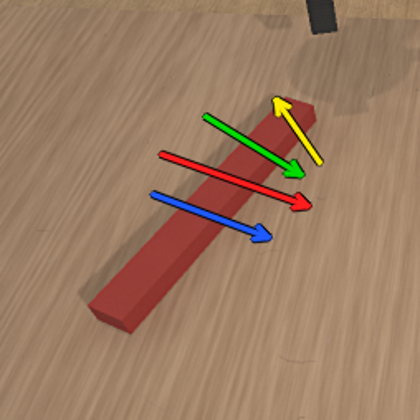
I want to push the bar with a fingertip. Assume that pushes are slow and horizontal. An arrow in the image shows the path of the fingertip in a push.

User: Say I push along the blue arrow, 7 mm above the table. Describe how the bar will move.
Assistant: It slides, and turns counterclockwise by about 35° (seen from above).

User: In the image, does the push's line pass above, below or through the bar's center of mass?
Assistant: Below it

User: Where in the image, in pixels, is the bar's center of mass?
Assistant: [217, 200]

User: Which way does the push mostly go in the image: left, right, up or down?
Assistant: right

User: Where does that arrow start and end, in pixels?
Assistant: From [153, 194] to [268, 237]
